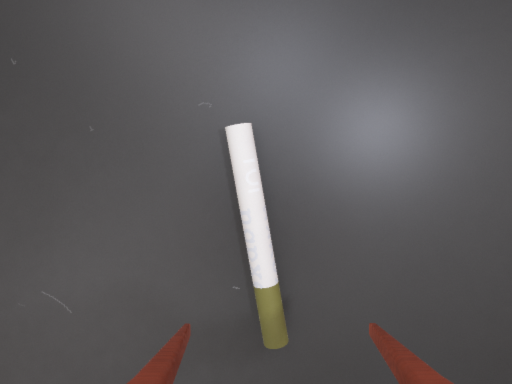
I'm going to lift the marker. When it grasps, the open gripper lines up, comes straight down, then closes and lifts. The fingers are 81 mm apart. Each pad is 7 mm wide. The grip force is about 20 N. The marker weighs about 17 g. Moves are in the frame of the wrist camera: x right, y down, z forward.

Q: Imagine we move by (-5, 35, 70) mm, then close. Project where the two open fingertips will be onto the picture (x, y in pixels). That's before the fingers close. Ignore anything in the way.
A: (203, 341) and (327, 340)

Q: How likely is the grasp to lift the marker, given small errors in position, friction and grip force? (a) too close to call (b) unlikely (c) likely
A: a

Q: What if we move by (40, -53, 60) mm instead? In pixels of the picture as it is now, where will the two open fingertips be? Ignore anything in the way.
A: (271, 206) and (401, 206)

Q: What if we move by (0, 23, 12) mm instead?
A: (195, 365) and (360, 365)

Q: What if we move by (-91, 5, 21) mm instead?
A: (20, 323) and (178, 322)

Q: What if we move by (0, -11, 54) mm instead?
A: (207, 276) and (340, 275)

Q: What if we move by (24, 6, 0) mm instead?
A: (242, 341) and (421, 340)

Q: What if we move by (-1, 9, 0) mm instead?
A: (188, 349) and (366, 349)

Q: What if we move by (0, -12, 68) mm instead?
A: (210, 269) and (335, 268)
